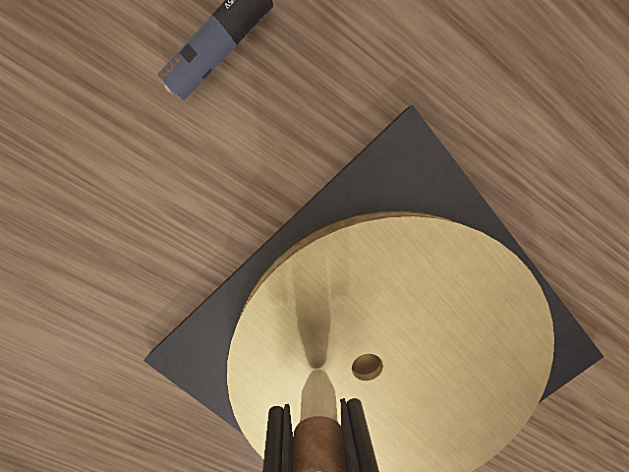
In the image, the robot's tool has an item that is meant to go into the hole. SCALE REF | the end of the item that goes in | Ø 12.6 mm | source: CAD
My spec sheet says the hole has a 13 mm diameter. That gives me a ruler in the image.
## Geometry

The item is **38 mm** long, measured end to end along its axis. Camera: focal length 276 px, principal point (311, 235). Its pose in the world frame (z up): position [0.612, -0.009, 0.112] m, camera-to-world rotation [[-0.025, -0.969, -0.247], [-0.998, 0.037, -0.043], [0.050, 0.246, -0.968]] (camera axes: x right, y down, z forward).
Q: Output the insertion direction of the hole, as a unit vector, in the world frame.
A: [0.00, 0.00, -1.00]

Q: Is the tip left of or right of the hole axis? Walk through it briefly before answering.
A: Tip at (318, 377), hole at (367, 367)
Gap along the axis ≈ 2.8 mm
Pushed straight in, it lands at (317, 372)
Its miss has a component of 49.4 px left
Scale that way ≈ 2.47 px/mm
Offset = 49.4 / 2.47 = 20.0 mm
Answer: left

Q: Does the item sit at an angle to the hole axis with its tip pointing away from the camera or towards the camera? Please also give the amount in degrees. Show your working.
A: If it were straight, the item would be seen about 42° from end-on
It's seen about 45° from end-on
Its tail end leans 45 - 42 = 3° away from the camera, so its tip points towards the camera
Answer: towards, 3°

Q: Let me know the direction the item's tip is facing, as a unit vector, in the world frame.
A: [0.07, -0.07, -1.00]

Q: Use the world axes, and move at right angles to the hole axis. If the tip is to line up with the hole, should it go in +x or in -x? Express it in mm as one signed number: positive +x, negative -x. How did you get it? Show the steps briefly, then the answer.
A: Move right ≈ 20.0 mm, along [0.19, -0.98, 0.00]
Move away from the camera ≈ 3.0 mm, along [-0.98, -0.19, 0.00]
x: 20.0 × 0.19 + 3.0 × -0.98 = 0.9 mm
Answer: 0.9

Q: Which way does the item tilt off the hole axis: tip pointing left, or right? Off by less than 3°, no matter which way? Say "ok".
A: right

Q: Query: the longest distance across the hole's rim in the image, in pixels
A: 32 px

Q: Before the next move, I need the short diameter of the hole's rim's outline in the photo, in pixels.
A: 27 px

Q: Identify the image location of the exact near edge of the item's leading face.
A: (316, 369)

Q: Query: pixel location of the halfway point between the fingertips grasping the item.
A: (316, 426)

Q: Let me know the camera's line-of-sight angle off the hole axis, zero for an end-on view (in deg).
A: 42°

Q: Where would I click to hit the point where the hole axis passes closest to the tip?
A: (369, 372)

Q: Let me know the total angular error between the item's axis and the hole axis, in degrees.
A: 6°
